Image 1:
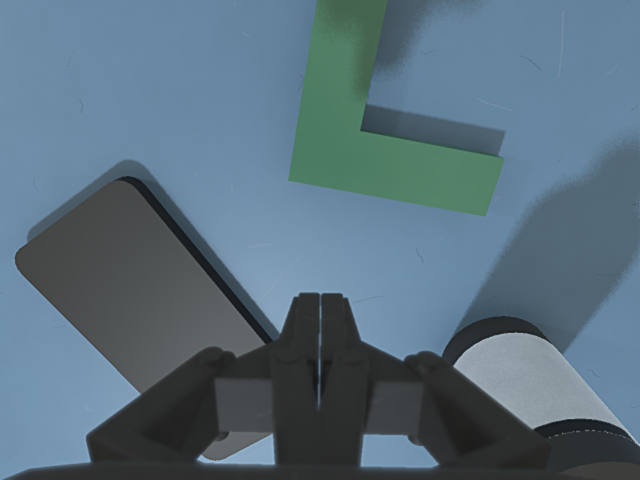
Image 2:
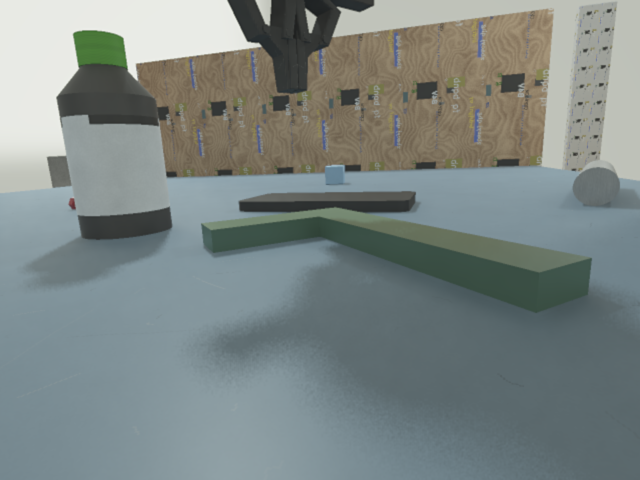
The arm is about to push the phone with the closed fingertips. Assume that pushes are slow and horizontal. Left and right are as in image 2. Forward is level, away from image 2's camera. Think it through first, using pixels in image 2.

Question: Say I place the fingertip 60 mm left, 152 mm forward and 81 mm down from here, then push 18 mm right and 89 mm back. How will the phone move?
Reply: Center of mass: (328, 201)
Path: (250, 197) to (252, 208)
Looking along the push, its line passes 68 mm right of the center of mass.
Pushing on the right turns it counterclockwise.
Answer: It slides, and turns counterclockwise by about 25° (seen from above).
